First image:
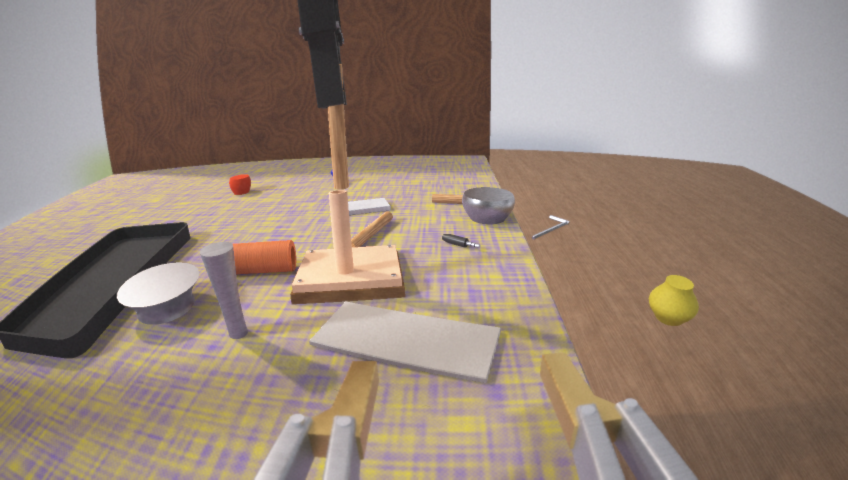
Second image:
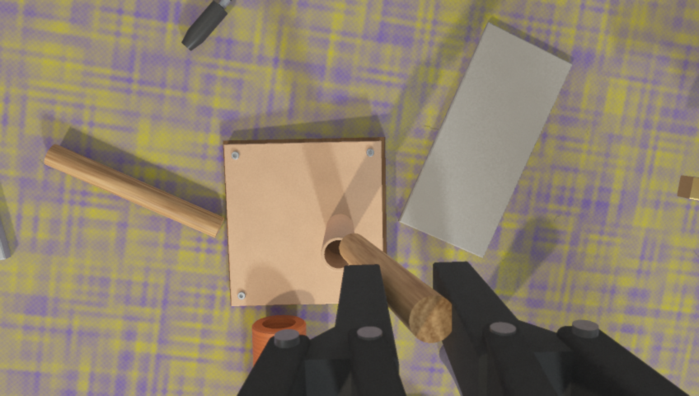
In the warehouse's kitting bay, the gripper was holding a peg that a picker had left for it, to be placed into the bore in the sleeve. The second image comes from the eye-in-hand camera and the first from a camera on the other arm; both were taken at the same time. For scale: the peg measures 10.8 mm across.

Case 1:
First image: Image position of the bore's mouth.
x=338, y=191
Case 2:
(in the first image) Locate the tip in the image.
x=341, y=186
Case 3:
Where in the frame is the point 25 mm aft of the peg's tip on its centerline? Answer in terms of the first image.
x=339, y=153
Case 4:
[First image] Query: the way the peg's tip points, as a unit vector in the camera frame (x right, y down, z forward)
[0.00, 0.88, 0.48]
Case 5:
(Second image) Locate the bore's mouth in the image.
x=338, y=254
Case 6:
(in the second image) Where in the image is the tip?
x=353, y=247
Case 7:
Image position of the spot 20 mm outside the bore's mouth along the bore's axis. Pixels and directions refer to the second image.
x=337, y=266
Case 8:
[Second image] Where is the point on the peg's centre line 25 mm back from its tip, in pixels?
x=369, y=261
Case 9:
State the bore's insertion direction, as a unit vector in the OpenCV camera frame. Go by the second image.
[-0.01, -0.11, 0.99]
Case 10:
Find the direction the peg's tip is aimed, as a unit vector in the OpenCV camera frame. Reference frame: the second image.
[-0.20, -0.10, 0.98]
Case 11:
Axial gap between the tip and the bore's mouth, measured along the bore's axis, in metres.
0.005 m
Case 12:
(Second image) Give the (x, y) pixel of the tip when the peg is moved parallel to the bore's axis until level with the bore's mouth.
x=353, y=245
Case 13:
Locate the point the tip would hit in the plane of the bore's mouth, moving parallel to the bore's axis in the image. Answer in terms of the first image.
x=342, y=193
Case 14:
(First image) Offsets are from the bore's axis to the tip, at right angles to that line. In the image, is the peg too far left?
No
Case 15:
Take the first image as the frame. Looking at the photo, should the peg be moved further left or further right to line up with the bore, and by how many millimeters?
Further left, 3 mm
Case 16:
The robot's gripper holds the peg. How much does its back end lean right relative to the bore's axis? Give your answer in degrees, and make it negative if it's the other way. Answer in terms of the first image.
-1
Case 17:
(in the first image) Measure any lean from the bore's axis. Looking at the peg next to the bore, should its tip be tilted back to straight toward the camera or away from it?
Its tip should be tilted back toward the camera.
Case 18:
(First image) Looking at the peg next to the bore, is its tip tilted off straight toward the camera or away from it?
Its tip is tilted off away from the camera.
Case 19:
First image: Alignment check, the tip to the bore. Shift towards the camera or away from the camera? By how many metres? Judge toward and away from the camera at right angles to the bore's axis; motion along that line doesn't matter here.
0.006 m away
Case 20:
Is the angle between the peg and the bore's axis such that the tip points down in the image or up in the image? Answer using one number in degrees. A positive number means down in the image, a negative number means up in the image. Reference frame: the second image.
1
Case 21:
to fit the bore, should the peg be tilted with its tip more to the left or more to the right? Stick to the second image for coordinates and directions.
right
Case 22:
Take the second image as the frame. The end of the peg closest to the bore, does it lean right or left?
It leans left.
